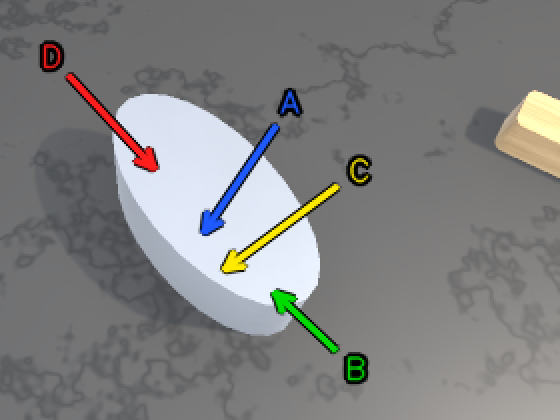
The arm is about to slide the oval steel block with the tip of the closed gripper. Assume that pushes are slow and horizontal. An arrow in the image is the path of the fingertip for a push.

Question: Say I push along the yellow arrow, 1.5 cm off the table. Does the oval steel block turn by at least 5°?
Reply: Yes
